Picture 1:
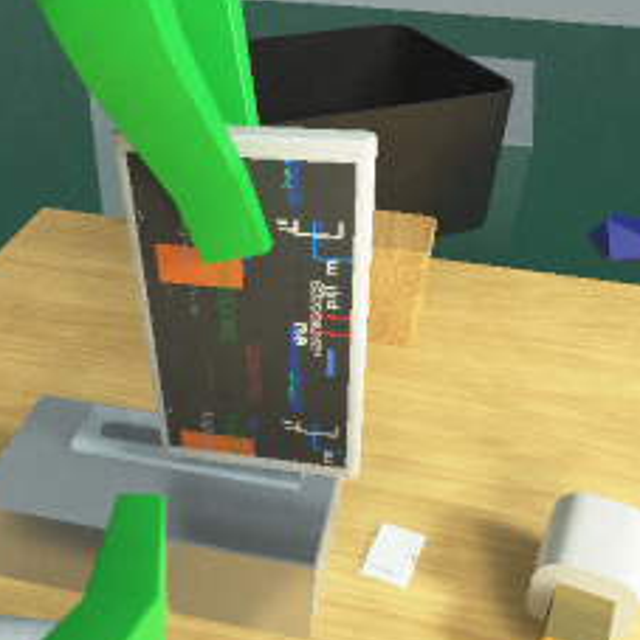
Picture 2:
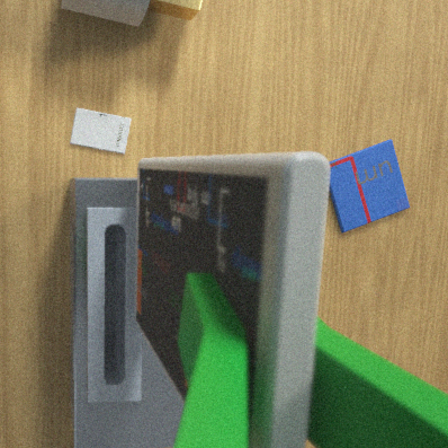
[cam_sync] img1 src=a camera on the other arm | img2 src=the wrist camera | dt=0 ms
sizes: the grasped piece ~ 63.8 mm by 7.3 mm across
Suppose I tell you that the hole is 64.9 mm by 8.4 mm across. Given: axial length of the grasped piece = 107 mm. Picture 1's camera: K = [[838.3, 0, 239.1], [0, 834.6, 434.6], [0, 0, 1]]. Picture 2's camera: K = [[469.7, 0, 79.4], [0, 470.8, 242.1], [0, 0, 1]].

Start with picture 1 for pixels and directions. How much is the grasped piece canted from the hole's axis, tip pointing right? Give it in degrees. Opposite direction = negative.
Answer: +3
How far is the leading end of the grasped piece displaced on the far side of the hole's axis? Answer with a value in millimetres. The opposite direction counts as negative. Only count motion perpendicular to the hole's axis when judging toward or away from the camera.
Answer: -17
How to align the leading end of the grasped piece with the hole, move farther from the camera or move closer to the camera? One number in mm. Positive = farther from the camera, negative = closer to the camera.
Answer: +17
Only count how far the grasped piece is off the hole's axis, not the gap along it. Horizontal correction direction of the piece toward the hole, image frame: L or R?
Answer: L
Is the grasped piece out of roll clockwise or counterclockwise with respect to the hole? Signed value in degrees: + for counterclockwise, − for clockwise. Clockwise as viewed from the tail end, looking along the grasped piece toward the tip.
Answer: 0
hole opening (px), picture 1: (191, 441)
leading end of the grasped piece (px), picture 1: (258, 460)
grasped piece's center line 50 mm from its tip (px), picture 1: (251, 331)
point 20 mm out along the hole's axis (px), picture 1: (188, 395)
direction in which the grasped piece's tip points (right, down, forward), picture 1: [0.06, 0.75, 0.66]
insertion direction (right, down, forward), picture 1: [0.00, 0.75, 0.66]
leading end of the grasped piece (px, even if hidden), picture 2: (144, 243)
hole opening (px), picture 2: (115, 307)
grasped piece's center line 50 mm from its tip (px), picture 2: (184, 275)
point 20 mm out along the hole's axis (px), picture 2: (122, 321)
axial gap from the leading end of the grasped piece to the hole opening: 7 mm
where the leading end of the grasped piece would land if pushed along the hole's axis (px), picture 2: (141, 241)
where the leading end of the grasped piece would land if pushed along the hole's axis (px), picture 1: (258, 475)
